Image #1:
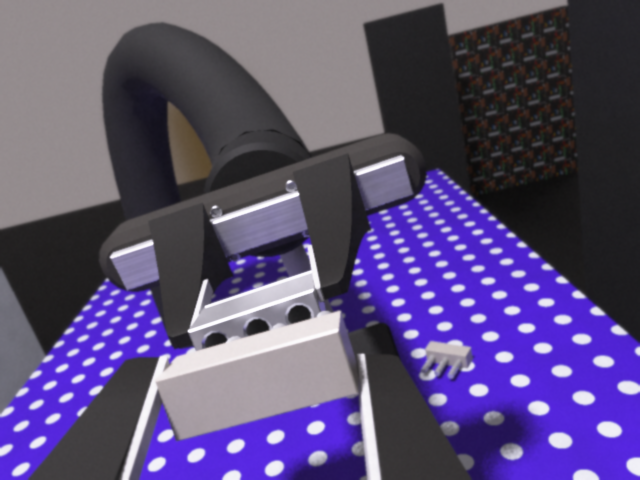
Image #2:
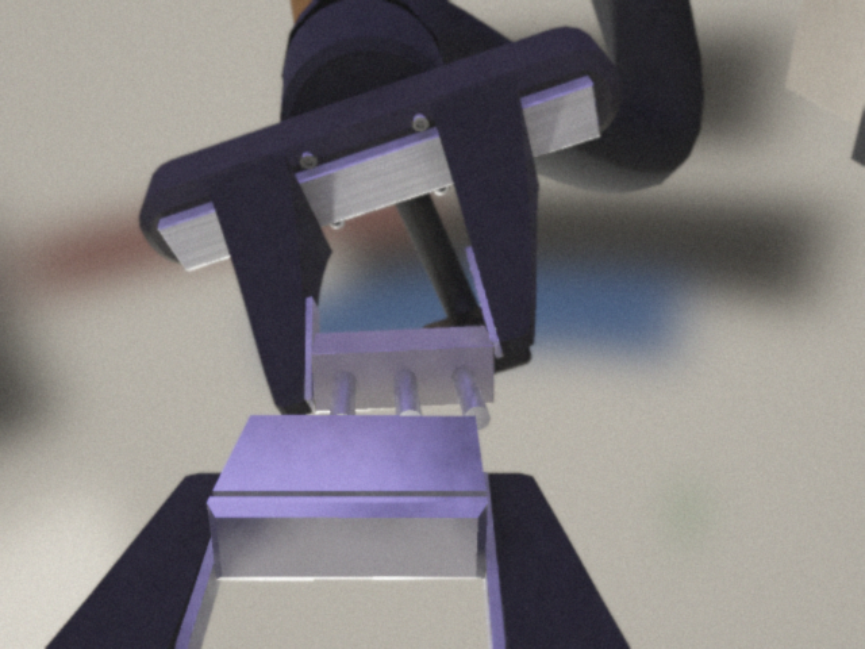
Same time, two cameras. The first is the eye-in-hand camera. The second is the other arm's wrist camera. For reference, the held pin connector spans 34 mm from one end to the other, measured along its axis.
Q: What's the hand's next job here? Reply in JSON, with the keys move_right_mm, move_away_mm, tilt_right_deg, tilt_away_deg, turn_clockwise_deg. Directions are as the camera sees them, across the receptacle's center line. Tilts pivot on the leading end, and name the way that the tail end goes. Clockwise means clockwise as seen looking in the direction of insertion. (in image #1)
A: {"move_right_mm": -5.9, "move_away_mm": 4.2, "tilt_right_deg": 5, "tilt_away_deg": 1, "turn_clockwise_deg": -1}
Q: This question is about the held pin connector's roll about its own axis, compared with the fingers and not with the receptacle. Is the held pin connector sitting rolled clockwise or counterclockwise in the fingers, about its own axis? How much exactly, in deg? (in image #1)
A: counterclockwise, 17°
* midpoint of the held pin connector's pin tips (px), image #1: (280, 332)
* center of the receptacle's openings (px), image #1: (257, 330)
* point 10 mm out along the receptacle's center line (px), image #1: (253, 343)
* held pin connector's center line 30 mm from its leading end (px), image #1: (258, 378)
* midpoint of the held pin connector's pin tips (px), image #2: (409, 422)
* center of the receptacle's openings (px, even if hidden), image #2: (364, 447)
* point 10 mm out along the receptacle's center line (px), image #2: (368, 418)
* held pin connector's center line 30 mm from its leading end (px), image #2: (402, 363)
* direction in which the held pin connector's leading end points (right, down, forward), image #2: [0.08, 0.29, -0.95]
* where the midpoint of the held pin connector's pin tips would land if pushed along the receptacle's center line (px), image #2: (408, 449)
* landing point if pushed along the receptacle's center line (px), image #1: (282, 320)
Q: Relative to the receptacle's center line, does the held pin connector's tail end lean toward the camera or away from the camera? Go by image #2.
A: away
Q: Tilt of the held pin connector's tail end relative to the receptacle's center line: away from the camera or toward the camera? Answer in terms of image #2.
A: away
